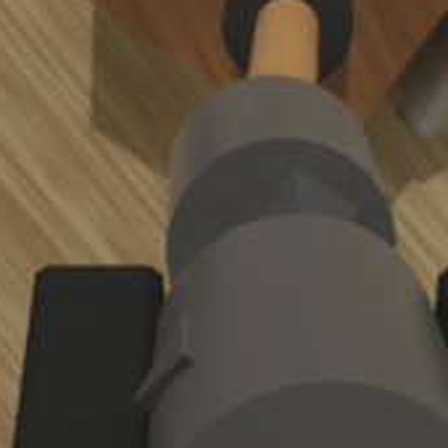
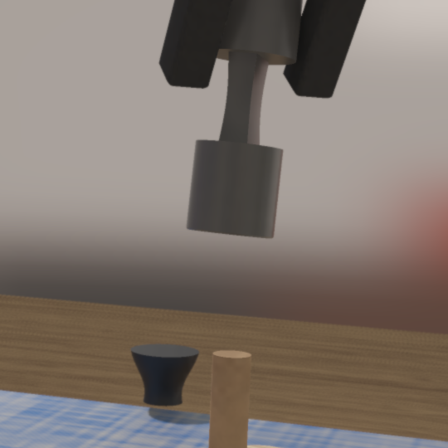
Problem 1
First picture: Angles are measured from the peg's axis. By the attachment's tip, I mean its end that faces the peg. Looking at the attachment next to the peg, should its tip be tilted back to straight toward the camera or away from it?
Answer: Its tip should be tilted back toward the camera.

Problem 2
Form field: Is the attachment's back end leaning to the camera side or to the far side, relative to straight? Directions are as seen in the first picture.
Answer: The back end leans 3° to the camera side.

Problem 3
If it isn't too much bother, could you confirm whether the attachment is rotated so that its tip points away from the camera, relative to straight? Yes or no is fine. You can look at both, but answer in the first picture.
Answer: Yes

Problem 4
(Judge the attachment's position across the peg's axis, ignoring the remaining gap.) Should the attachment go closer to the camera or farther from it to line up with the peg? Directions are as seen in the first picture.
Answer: Farther

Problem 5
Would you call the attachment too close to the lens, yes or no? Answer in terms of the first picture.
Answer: Yes

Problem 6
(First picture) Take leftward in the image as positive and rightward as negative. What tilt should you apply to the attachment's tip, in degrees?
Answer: -5°

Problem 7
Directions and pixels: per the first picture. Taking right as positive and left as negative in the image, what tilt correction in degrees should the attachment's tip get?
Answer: 5°
